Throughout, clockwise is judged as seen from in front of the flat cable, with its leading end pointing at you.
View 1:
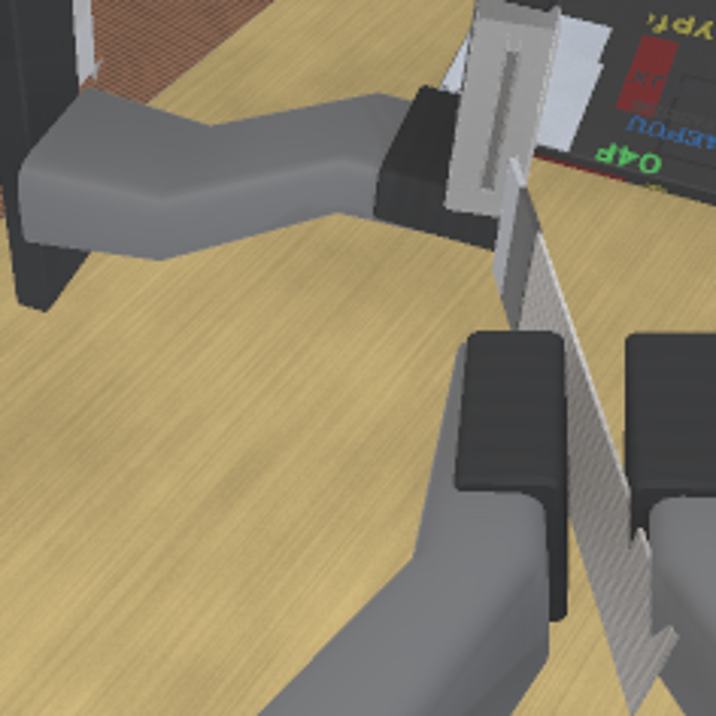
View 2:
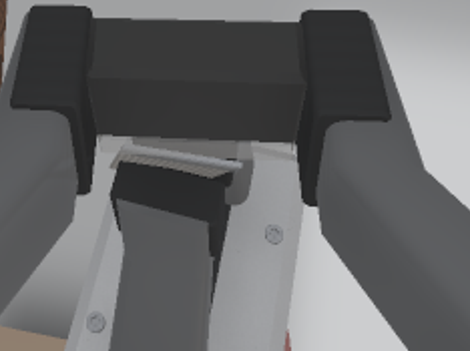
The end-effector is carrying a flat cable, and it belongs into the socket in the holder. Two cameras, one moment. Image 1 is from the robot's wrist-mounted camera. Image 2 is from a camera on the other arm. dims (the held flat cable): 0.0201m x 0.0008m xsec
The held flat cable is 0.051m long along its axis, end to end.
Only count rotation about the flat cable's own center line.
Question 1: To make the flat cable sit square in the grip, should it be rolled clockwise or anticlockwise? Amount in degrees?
clockwise, 10°
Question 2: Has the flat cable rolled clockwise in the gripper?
no
